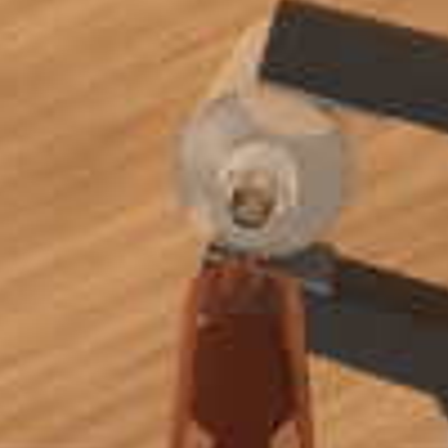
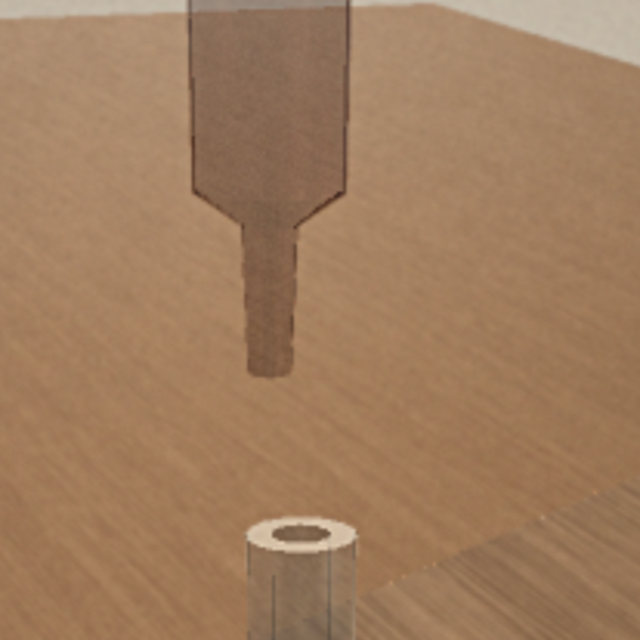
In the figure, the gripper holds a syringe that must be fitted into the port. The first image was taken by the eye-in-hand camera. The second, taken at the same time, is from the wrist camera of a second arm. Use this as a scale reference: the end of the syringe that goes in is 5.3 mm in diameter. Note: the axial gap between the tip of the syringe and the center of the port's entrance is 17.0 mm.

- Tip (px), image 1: (242, 267)
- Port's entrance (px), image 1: (250, 207)
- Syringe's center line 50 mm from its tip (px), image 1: (241, 428)
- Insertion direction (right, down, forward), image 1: [0.08, -0.32, 0.94]
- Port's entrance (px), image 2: (301, 533)
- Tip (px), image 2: (269, 372)
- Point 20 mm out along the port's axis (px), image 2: (300, 339)
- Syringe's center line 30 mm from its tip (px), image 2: (269, 35)
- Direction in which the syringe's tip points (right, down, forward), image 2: [-0.01, 0.92, 0.38]
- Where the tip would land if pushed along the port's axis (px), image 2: (271, 538)
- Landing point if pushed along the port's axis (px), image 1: (254, 230)
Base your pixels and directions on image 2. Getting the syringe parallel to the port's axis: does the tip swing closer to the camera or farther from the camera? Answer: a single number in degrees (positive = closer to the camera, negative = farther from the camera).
6
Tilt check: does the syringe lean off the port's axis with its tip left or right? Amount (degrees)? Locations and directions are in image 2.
Left, 1°
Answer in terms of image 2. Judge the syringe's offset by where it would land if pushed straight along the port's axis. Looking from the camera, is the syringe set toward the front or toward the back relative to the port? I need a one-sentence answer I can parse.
It is set toward the front.
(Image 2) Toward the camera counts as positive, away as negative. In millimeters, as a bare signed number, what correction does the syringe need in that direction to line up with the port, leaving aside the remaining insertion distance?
-1
